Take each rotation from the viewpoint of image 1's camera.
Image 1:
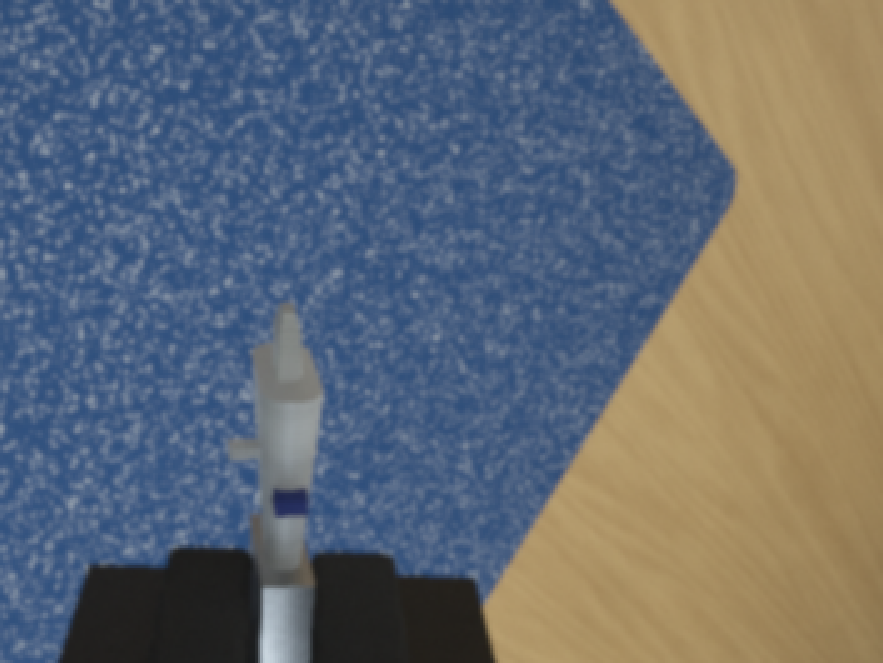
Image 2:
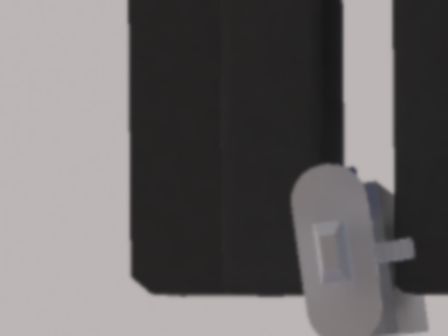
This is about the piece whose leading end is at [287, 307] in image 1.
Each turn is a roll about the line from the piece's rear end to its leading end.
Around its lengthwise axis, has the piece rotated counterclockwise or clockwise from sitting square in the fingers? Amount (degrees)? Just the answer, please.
7 deg counterclockwise
